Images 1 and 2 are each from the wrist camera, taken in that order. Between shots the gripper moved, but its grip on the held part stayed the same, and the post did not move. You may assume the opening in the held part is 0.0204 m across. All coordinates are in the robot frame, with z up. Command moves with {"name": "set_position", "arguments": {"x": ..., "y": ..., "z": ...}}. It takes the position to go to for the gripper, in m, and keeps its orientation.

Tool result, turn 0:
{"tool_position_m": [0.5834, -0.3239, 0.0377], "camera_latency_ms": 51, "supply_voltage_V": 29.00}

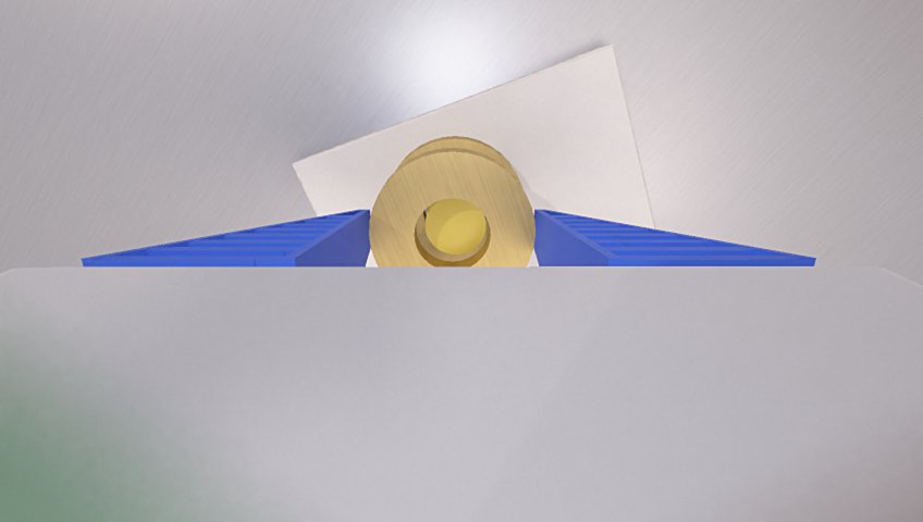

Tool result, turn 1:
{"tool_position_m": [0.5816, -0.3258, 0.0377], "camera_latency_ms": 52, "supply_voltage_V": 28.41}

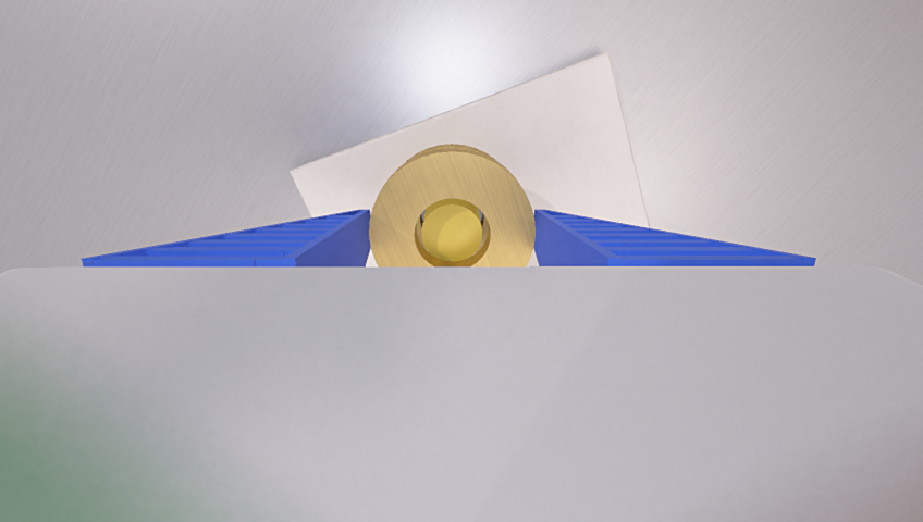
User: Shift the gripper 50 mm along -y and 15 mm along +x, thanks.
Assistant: {"name": "set_position", "arguments": {"x": 0.5966, "y": -0.3758, "z": 0.0377}}

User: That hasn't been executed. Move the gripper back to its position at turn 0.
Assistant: {"name": "set_position", "arguments": {"x": 0.5834, "y": -0.3239, "z": 0.0377}}
